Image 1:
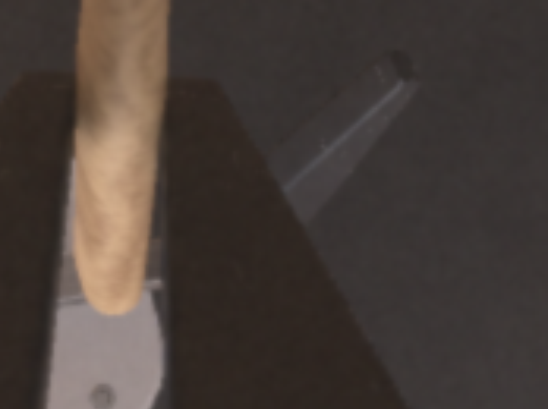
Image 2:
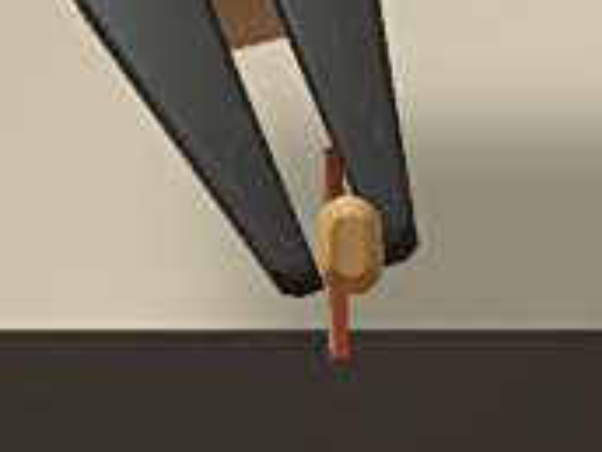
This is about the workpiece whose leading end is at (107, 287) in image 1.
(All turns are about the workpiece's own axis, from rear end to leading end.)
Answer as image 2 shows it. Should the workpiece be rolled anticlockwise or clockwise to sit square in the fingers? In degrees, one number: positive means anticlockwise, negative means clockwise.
+19.3

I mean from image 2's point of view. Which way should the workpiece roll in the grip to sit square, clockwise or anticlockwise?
Anticlockwise

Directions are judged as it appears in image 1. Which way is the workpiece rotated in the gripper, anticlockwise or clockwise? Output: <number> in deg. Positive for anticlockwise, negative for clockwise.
+19.3

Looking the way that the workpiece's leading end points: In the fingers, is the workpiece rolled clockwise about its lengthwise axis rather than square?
No
